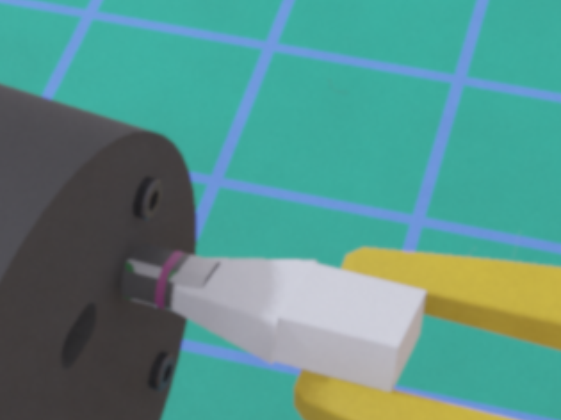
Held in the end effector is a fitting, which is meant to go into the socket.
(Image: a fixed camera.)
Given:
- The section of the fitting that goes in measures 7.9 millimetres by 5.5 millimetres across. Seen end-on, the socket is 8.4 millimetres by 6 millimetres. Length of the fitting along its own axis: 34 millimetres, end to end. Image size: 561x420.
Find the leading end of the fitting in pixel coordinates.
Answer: (132, 270)
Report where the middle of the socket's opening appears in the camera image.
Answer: (79, 335)
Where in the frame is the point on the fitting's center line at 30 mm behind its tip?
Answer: (376, 332)
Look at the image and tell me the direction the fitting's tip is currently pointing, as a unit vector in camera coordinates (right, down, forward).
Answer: [-0.94, -0.21, 0.26]
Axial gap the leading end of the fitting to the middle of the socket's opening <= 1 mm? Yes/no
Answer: Yes
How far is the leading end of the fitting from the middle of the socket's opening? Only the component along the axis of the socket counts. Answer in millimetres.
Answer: 0.5 mm
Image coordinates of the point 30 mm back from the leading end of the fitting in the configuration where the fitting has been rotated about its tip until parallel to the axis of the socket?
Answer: (368, 350)
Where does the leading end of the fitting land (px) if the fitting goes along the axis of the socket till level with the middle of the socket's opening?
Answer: (128, 268)
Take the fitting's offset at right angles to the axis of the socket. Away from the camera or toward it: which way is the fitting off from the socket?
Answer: away
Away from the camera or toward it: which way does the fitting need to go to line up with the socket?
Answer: toward
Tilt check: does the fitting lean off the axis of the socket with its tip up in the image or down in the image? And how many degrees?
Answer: Down, 4.5°
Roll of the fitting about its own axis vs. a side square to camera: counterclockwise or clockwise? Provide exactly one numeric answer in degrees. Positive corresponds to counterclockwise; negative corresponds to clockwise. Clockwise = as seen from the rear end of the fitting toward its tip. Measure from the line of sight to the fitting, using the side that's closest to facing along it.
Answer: 29.8
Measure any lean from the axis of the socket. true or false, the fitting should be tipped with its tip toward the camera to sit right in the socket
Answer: false
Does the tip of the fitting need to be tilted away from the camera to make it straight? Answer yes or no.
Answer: yes
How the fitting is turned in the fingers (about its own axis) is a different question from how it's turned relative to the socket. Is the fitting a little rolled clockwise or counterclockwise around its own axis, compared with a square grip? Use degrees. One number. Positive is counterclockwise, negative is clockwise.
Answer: -22.2
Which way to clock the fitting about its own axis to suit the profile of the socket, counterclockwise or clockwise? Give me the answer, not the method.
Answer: Counterclockwise
